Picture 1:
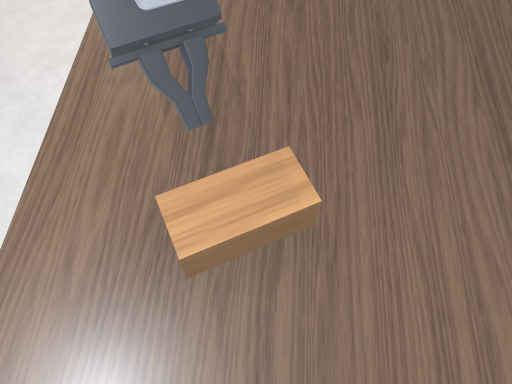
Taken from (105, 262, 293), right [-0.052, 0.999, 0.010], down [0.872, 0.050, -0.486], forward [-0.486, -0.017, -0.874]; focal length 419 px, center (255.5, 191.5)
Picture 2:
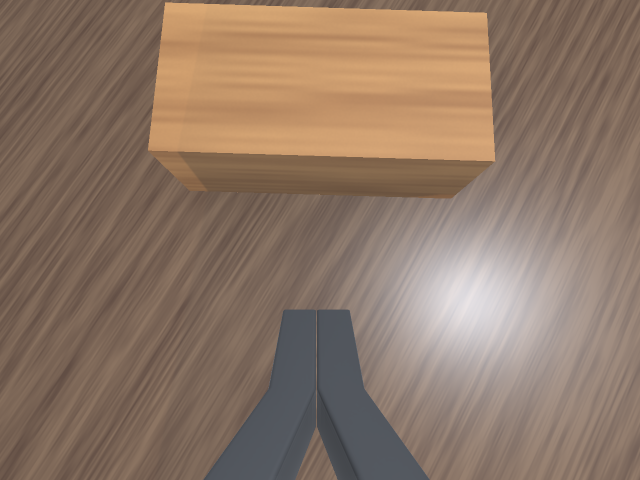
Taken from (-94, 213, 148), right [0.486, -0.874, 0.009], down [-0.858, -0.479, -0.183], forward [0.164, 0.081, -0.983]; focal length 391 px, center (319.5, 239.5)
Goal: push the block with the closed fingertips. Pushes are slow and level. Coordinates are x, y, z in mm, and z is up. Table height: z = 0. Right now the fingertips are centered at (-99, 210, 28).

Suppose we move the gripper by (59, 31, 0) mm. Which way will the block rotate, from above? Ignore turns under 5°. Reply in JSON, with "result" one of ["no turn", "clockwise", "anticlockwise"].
{"result": "no turn"}
